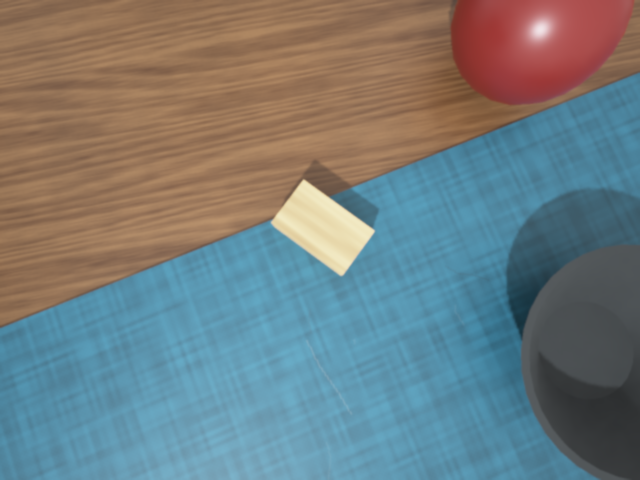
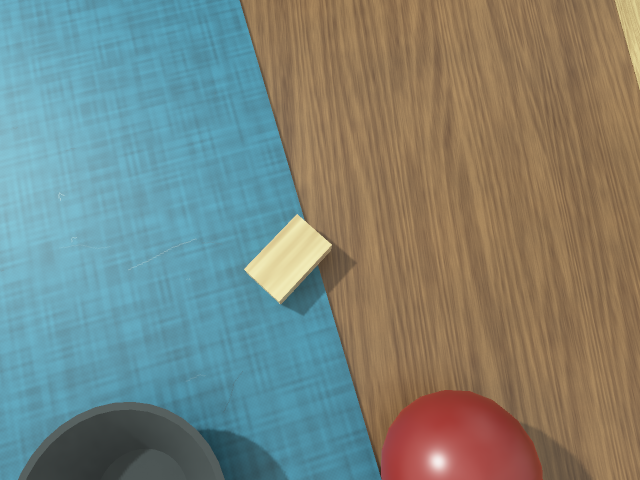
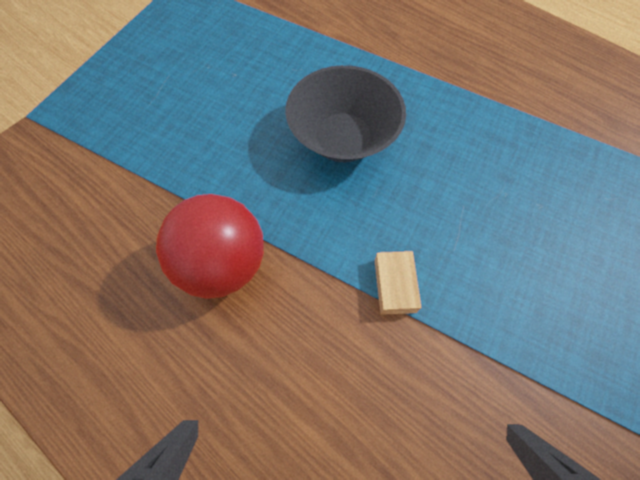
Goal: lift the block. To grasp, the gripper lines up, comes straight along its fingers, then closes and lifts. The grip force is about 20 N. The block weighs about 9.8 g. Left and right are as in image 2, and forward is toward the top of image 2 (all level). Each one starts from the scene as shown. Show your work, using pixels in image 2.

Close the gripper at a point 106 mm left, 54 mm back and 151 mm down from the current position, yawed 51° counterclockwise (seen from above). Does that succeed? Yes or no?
Open fingertips: [198, 302] and [359, 287]
Their height above the table: 9 mm
Way in: clear.
The fingers overlap it by 7 mm from their tips.
They meet a corner or a slope.
That's too steep for friction to hold.
Answer: No

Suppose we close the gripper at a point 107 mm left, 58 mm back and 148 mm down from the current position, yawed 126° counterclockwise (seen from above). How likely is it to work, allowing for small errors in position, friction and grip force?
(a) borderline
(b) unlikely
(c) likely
Open fingertips: [260, 385] and [292, 223]
Their height above the table: 12 mm
Way in: a finger hits the block at [289, 222].
Answer: b

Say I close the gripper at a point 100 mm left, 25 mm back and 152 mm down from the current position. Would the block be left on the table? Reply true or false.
Open fingertips: [238, 190] and [346, 300]
Their height above the table: 8 mm
Way in: clear.
The fingers overlap it by 9 mm from their tips.
Width at the pads: 26 mm
Once gripped, the pads press on it about 5° from head-on.
Weight: about 9.8 g
Center of mass: [288, 259]
The pads can hold that.
Answer: false
